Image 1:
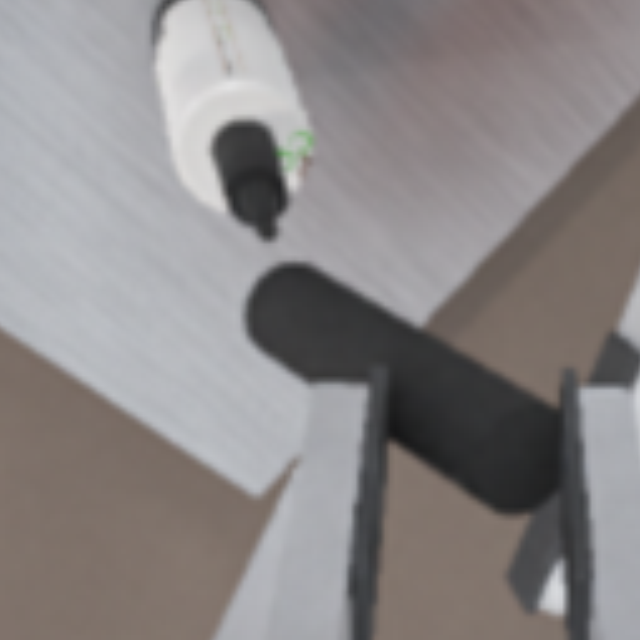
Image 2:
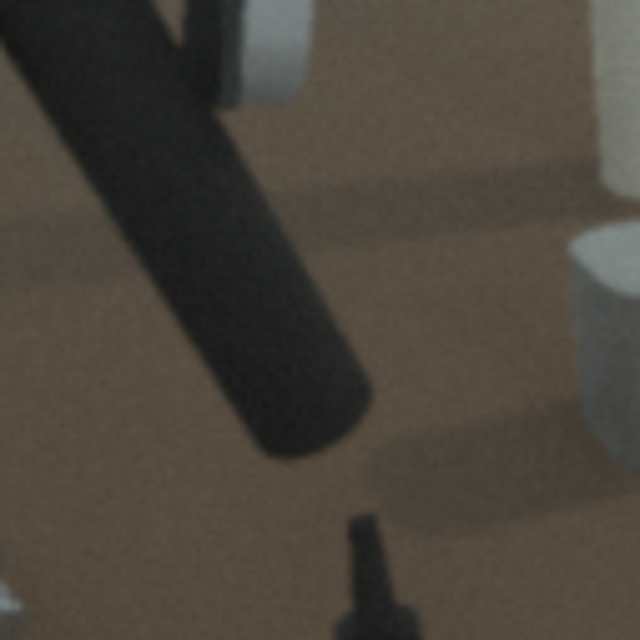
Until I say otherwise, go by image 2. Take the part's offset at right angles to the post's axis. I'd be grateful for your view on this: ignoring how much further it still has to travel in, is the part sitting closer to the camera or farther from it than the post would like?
farther
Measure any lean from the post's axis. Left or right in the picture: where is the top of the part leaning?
Left
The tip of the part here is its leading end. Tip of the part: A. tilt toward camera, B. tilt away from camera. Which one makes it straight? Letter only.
A
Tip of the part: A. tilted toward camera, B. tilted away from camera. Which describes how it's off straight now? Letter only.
B
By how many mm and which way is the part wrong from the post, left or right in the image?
2.4 mm left
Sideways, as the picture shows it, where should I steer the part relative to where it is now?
Further right
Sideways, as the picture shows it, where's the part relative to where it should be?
Too far left
